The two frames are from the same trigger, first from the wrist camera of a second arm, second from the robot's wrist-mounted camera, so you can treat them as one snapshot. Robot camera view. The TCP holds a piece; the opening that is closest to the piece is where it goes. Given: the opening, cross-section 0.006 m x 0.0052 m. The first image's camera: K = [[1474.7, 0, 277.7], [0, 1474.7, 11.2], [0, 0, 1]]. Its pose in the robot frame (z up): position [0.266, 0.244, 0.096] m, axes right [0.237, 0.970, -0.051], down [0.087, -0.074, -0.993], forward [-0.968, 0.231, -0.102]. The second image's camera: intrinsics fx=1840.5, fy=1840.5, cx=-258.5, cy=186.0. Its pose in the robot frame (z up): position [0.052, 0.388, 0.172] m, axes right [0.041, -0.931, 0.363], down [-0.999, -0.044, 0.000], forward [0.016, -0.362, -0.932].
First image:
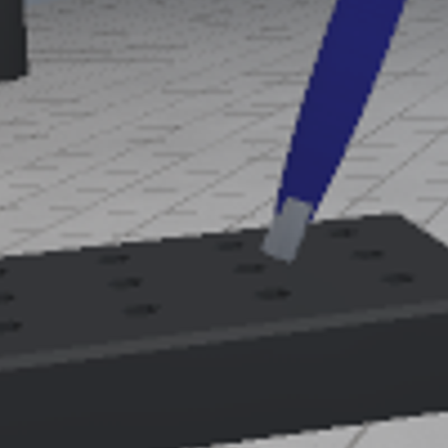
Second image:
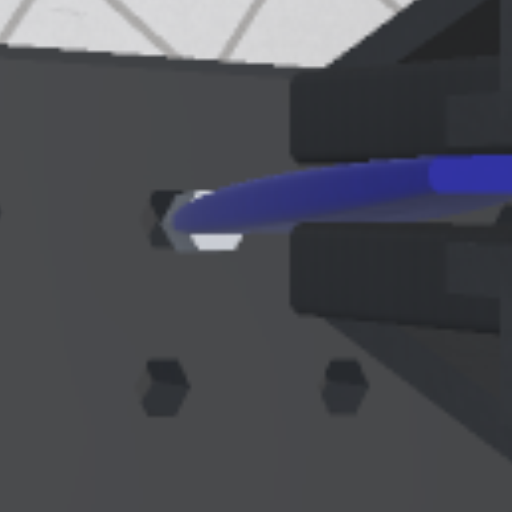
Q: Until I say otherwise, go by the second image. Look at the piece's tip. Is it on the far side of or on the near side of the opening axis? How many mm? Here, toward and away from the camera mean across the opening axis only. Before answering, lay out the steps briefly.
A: The second image: leading end at (192, 223), opening at (167, 219)
The first image: leading end at (278, 255), opening at (271, 294)
Let g be the gap along the axis, d the offset away from the second image's camera, and s the offset downward in the second image
s ≈ 0.4 mm
In the second image it looks 2.1 mm out along the axis: 0.56 g + 0.83 d = 2.1
In the first image it looks 5.8 mm out along the axis: 0.96 g - 0.07 d + 0.28 s = 5.8
Solving: g = 5.8 mm, d = -1.4 mm
=> Near side, 1.4 mm

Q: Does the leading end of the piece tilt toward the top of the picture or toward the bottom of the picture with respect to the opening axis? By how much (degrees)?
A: Down, 2 degrees

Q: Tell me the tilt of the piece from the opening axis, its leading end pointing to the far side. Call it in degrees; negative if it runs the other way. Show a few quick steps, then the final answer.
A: If it were straight, the piece would be seen about 35° from end-on
It's seen about 12° from end-on
Its tail end leans 35 - 12 = 23° to the near side, so its leading end points to the far side
=> +23

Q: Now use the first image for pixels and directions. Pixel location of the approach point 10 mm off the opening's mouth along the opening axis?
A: (268, 229)

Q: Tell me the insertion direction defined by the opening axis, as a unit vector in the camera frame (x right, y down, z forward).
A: [0.05, 0.99, 0.10]

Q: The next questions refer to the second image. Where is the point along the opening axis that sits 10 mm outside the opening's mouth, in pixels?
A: (235, 221)

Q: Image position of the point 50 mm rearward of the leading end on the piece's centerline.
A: (370, 193)

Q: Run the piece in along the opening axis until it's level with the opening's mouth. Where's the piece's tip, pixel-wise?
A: (154, 222)

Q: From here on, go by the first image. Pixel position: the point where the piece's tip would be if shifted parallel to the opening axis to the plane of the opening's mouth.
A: (280, 292)

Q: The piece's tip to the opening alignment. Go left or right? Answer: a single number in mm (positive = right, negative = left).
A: -1.3

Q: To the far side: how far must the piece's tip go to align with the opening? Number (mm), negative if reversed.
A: -0.7

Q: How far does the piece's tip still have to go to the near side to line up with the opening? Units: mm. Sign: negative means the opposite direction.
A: +0.7
